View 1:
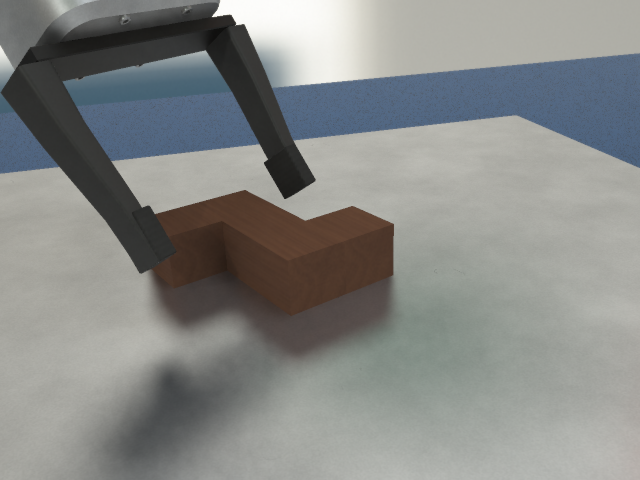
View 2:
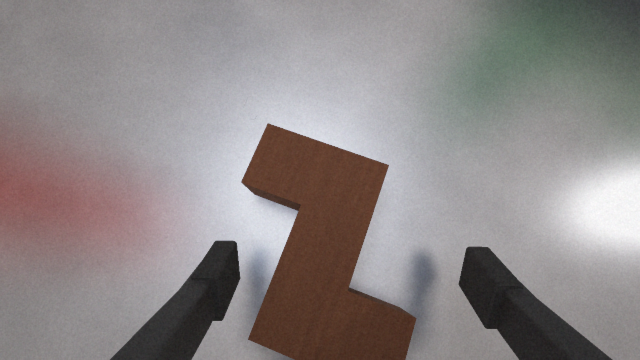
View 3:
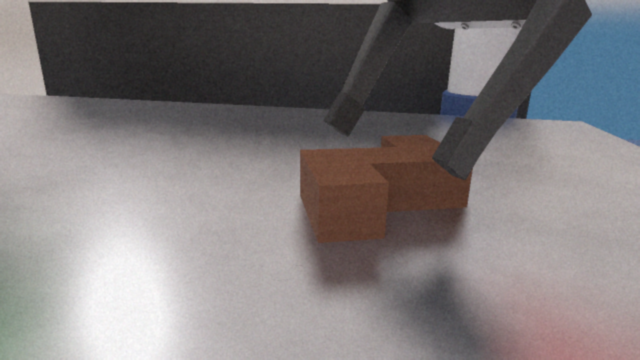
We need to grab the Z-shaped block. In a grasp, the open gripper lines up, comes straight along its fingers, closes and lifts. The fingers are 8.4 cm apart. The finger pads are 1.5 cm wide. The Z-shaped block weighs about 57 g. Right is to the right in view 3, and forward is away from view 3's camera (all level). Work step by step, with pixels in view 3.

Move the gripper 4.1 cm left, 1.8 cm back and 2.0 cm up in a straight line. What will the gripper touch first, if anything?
Path of the gripper's tip: (382, 145) to (301, 111)
Height above the table: 2.7 cm to 4.7 cm
Nothing is in the way.
Answer: Nothing
